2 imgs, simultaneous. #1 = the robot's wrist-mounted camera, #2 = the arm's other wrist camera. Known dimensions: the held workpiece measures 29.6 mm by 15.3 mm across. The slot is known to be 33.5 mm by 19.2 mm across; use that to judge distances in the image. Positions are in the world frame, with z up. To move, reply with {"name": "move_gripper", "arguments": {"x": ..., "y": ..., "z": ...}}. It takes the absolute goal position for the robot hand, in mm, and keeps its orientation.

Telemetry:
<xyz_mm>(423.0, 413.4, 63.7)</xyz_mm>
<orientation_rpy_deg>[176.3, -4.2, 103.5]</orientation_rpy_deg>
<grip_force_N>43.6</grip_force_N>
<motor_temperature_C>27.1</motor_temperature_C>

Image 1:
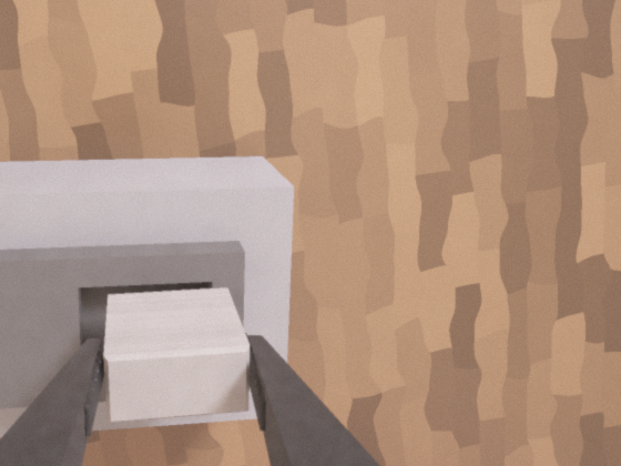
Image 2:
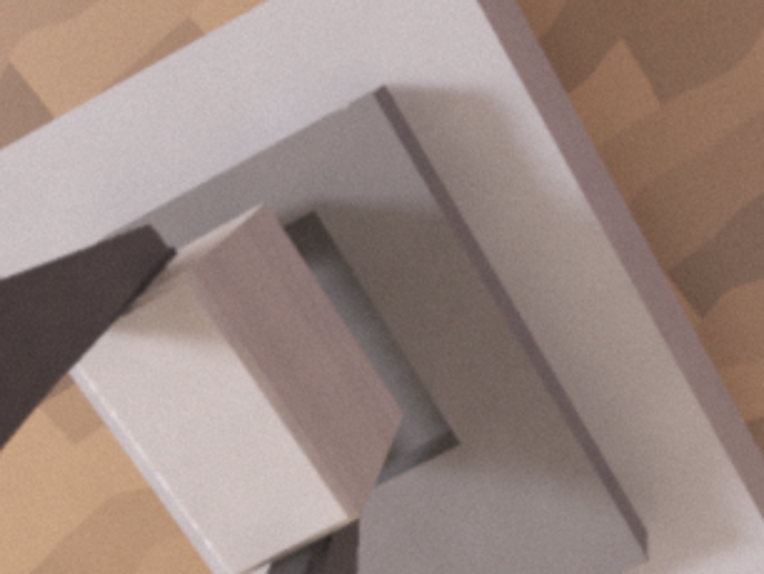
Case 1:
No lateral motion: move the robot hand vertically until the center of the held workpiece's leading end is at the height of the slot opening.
{"name": "move_gripper", "arguments": {"x": 423.0, "y": 413.4, "z": 61.6}}
